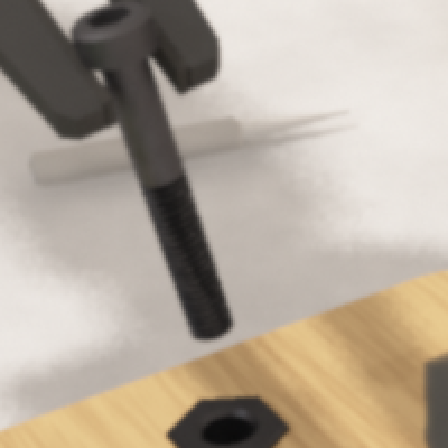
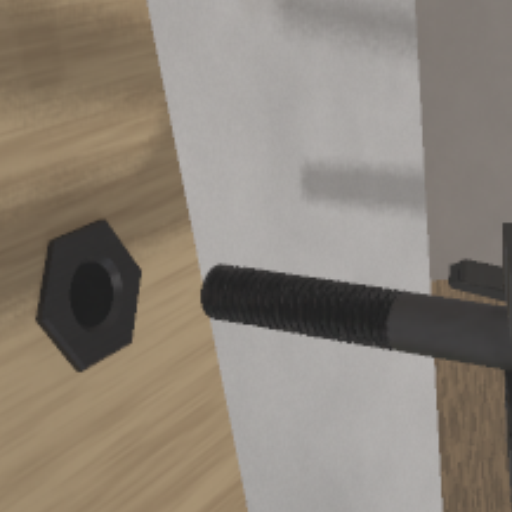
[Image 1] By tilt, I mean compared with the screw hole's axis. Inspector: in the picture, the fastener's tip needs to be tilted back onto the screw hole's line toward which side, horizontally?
Left
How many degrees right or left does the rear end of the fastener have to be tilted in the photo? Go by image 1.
9° right.
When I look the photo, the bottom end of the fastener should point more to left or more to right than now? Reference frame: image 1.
left
